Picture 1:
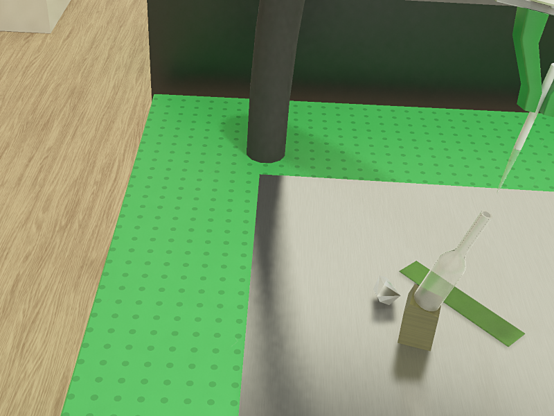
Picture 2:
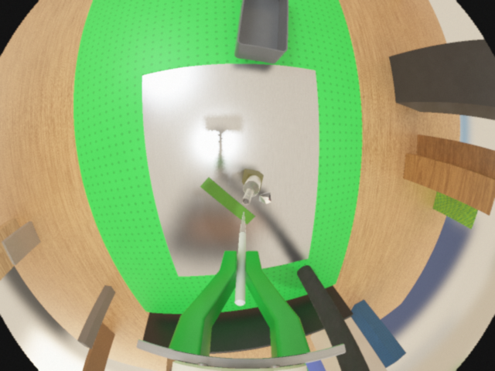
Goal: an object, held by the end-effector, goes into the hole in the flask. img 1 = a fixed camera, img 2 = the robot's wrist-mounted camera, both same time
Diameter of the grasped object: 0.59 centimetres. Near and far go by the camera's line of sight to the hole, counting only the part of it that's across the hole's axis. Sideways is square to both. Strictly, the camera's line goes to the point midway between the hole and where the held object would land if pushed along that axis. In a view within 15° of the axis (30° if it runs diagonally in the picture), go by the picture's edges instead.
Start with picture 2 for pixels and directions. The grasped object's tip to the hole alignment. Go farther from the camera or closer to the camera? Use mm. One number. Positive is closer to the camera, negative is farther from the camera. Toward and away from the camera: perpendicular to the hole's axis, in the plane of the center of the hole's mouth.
6.2
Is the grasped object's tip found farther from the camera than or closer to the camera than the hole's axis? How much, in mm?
Farther, 6.2 mm
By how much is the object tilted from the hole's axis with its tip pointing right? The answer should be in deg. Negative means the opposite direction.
-9
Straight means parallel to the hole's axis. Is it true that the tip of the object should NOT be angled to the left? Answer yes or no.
yes
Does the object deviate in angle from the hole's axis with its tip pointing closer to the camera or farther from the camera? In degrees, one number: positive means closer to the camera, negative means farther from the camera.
2
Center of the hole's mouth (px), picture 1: (486, 214)
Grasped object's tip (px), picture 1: (496, 193)
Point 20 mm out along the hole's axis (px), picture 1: (499, 196)
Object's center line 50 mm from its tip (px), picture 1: (520, 140)
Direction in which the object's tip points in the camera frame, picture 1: [-0.21, 0.80, 0.56]
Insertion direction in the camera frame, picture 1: [-0.33, 0.71, 0.62]
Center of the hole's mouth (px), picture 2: (245, 201)
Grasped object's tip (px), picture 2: (243, 212)
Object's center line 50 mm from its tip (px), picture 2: (242, 238)
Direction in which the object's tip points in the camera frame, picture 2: [0.00, -0.32, 0.95]
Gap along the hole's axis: 18.1 mm
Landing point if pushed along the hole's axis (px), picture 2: (245, 206)
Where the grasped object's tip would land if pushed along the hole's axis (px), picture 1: (485, 209)
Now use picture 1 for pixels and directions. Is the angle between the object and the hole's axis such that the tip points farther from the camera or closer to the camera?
Closer
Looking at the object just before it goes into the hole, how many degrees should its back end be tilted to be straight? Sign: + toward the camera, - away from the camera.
+2°
